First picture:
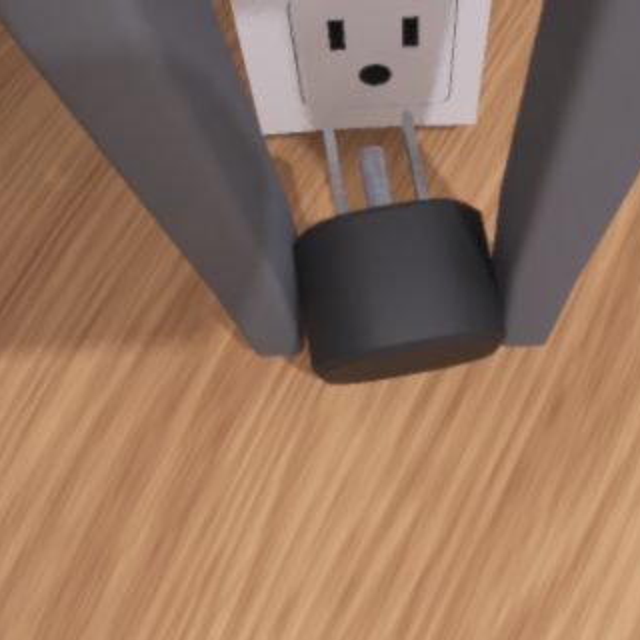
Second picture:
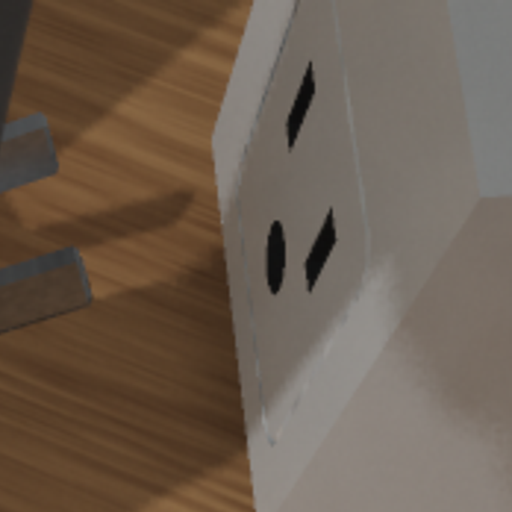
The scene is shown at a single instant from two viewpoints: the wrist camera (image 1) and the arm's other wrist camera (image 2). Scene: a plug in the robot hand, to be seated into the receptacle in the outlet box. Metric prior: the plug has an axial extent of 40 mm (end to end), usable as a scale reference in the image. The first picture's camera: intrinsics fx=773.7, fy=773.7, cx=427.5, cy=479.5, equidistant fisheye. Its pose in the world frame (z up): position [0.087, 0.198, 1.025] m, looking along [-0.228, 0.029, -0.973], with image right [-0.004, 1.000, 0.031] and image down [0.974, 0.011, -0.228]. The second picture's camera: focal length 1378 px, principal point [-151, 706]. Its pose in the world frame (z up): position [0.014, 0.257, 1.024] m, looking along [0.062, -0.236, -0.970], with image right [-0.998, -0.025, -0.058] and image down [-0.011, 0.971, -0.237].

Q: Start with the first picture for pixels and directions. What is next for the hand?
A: Swing the plug's tail end 8° left and 14° to the near side, pivoting on its tip. Turn it 2° clockwise, as seen from its tail end. Move the plug 1.4 mm right and 3.7 mm to the near side. Then push it straight in.
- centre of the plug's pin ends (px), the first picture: [368, 137]
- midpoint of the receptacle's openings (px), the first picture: [374, 53]
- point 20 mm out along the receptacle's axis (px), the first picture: [377, 137]
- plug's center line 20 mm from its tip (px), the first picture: [389, 245]
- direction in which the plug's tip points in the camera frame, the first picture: [-0.18, -0.98, -0.02]
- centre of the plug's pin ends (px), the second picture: [78, 241]
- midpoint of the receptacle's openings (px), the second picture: [293, 217]
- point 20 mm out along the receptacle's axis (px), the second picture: [44, 234]
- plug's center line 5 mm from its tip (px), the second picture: [20, 260]
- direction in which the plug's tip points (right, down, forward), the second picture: [0.94, -0.24, -0.25]
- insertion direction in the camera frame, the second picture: [1.00, -0.05, -0.05]
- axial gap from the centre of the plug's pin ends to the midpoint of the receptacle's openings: 16.8 mm
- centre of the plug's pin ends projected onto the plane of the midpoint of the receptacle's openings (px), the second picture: [279, 227]
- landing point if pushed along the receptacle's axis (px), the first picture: [366, 67]
